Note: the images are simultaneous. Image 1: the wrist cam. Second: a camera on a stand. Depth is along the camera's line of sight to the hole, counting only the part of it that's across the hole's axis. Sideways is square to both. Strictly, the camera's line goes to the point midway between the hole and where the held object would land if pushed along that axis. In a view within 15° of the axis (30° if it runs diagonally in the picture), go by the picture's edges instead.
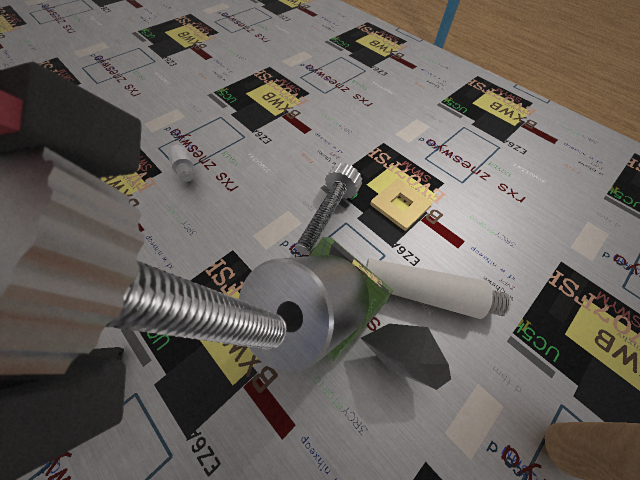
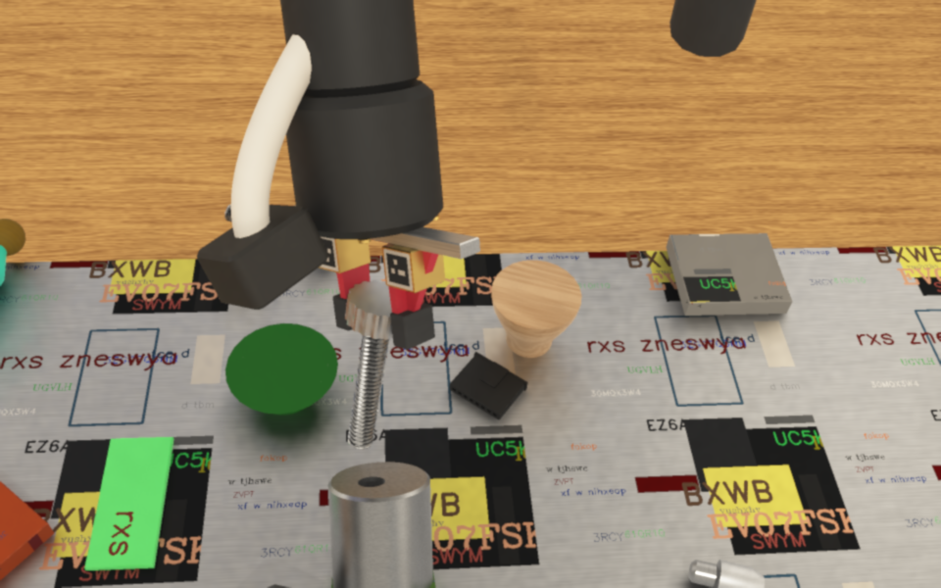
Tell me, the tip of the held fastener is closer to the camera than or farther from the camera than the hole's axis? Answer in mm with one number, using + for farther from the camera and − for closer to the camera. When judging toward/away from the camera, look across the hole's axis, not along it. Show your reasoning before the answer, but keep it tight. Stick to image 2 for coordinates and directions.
Image 2: tip at [360, 441], hole at [371, 481]
Image 1: tip at [271, 331], hole at [289, 316]
Let g be the gap along the axis, d the offset away from image 2's camera, and s the offset to the right in image 2
s ≈ -4.5 mm
In image 2 it looks 18.6 mm out along the axis: 0.93 g + 0.37 d = 18.6
In image 1 it looks 7.4 mm out along the axis: 0.56 g + 0.74 d + 0.38 s = 7.4
Solving: g = 21.6 mm, d = -4.0 mm
Answer: -4.0
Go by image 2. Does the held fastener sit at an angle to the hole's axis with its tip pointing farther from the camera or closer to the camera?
farther
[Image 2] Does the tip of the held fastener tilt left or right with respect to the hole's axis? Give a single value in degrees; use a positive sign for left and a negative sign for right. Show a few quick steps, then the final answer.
Tip at [360, 441]
50 mm back along its center line: [373, 353]
If it were straight, that would be at [355, 336]
The difference has a component of 16.9 px right
At about 2.26 px/mm, that's 16.9 / 2.26 = 7.5 mm
Its back end leans asin(7.5 / 50) = 9° that way, so its tip points left
Answer: +9
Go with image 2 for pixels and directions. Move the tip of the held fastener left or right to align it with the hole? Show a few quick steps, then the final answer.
Tip at [360, 441], hole at [371, 481]
Gap along the axis ≈ 21.5 mm
Pushed straight in, it lands at [362, 485]
Its miss has a component of 9.6 px left
Scale that way ≈ 2.14 px/mm
Offset = 9.6 / 2.14 = 4.5 mm
Answer: right
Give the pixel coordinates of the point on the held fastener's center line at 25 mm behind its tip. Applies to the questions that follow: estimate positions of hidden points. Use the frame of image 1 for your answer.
[230, 320]
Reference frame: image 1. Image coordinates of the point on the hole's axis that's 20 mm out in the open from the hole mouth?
[260, 329]
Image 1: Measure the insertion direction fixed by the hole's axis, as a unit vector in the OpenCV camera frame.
[0.43, 0.02, 0.90]
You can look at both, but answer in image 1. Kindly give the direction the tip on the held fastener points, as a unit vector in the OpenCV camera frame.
[0.30, 0.39, 0.87]
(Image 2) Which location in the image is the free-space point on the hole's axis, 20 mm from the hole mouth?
[369, 441]
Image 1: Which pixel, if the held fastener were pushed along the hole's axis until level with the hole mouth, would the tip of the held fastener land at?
[301, 317]
